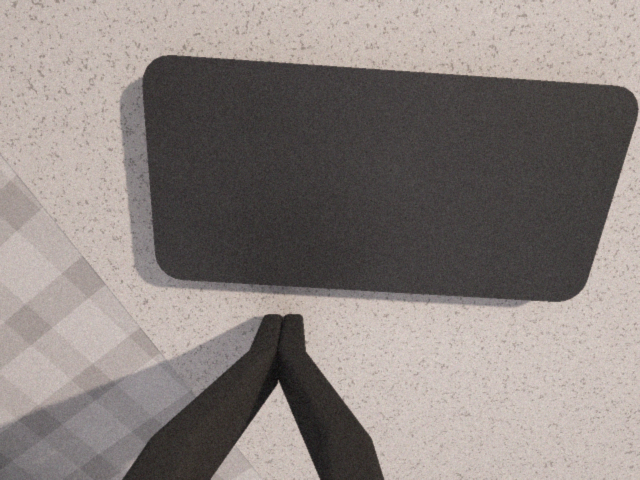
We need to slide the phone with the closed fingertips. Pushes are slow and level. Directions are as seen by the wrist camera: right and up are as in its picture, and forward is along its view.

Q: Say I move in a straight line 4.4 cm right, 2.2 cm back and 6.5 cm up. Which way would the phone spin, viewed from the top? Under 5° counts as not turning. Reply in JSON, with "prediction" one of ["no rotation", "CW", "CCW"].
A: {"prediction": "no rotation"}
